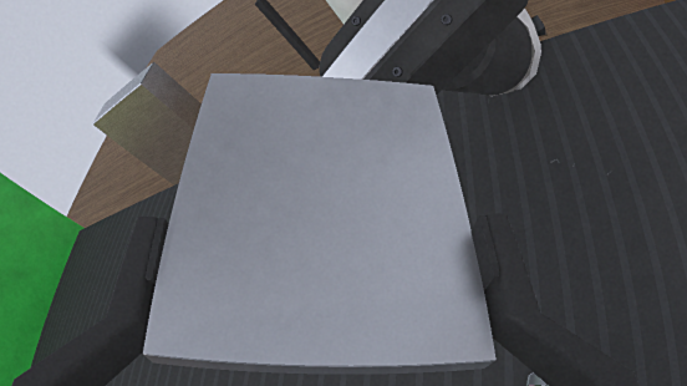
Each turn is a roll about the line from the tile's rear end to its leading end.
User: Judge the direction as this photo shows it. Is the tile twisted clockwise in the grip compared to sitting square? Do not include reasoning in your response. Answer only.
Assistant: yes
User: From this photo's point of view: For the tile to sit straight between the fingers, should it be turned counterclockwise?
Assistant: yes
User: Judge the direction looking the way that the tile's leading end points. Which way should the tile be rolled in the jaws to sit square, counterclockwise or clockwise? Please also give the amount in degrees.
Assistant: 4 degrees counterclockwise
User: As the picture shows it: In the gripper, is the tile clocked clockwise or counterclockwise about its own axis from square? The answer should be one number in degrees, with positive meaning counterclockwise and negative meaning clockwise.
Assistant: -4
